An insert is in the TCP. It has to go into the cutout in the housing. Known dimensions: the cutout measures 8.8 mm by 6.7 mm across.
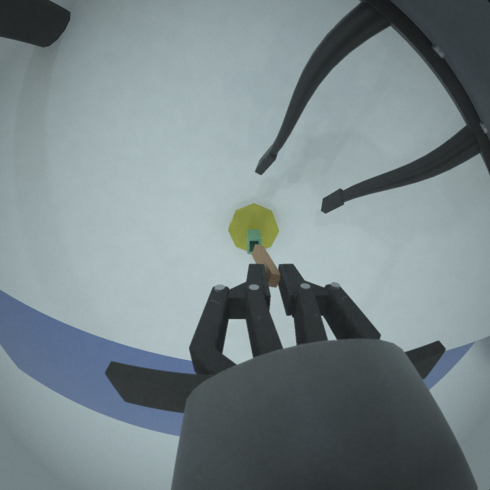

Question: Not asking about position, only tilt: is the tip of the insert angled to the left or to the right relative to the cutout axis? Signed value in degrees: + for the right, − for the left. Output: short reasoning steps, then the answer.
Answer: Tip at (257, 250)
30 mm back along its center line: (269, 272)
If it were straight, that would be at (260, 273)
The difference has a component of 9.0 px to the right
At about 1.71 px/mm, that's 9.0 / 1.71 = 5.3 mm
Its back end leans asin(5.3 / 30) = 10° that way, so its tip points to the left
Answer: -10
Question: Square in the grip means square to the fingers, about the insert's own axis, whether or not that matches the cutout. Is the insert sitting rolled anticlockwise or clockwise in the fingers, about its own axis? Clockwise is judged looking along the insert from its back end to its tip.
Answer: clockwise
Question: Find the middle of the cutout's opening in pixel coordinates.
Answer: (254, 246)
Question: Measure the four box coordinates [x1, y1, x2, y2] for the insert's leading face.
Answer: [251, 244, 263, 256]
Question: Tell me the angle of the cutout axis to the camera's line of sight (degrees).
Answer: 26
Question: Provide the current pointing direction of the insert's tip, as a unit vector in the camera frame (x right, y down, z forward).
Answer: [-0.17, -0.41, 0.89]
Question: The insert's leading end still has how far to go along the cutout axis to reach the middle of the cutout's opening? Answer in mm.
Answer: 6.8 mm
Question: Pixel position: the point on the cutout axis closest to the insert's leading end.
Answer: (254, 250)
